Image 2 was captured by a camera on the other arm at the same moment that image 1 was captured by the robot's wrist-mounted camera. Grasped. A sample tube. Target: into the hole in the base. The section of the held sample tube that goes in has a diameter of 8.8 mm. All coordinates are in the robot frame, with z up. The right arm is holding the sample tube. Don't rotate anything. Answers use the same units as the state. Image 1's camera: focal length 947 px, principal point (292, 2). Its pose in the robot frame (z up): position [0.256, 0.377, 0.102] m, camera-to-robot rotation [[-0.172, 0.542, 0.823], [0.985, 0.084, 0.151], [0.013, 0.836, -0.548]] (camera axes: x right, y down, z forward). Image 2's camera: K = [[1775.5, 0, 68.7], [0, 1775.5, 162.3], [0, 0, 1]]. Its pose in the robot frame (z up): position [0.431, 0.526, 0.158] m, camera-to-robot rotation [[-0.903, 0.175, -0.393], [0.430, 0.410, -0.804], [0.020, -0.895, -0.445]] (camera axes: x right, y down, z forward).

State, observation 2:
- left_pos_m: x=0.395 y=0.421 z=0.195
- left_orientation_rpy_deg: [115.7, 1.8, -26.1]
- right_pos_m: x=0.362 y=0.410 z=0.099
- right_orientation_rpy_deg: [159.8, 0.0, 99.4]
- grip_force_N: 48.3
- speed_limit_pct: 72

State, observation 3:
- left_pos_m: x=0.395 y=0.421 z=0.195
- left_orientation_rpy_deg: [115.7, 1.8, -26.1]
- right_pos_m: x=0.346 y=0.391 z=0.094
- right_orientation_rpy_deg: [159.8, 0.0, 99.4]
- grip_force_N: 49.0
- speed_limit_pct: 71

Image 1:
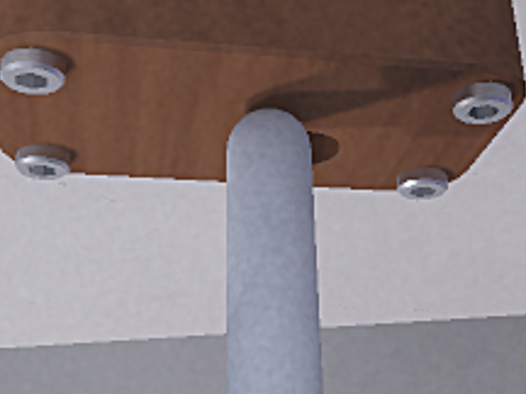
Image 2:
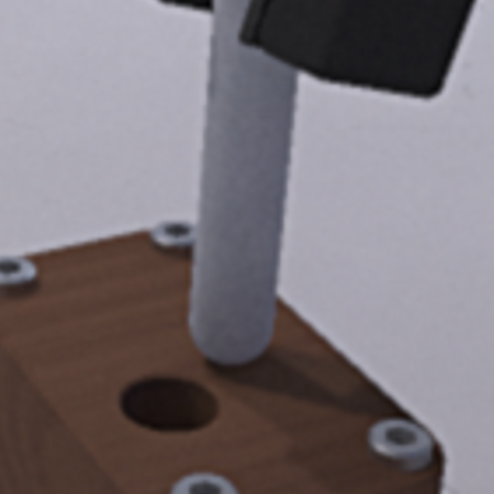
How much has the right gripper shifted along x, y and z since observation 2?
x=-0.016 y=-0.019 z=-0.005

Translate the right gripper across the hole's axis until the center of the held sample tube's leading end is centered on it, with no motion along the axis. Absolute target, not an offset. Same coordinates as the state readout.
x=0.356 y=0.396 z=0.094

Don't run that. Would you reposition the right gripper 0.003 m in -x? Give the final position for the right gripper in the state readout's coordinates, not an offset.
x=0.343 y=0.391 z=0.094
